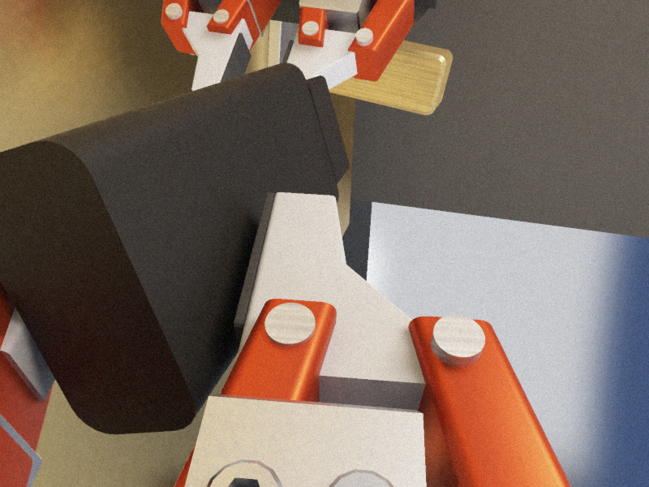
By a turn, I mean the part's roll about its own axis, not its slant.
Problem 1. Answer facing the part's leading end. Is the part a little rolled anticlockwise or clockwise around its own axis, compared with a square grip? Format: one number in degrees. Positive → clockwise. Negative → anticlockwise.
19

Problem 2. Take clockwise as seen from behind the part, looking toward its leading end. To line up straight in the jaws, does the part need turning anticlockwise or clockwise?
clockwise
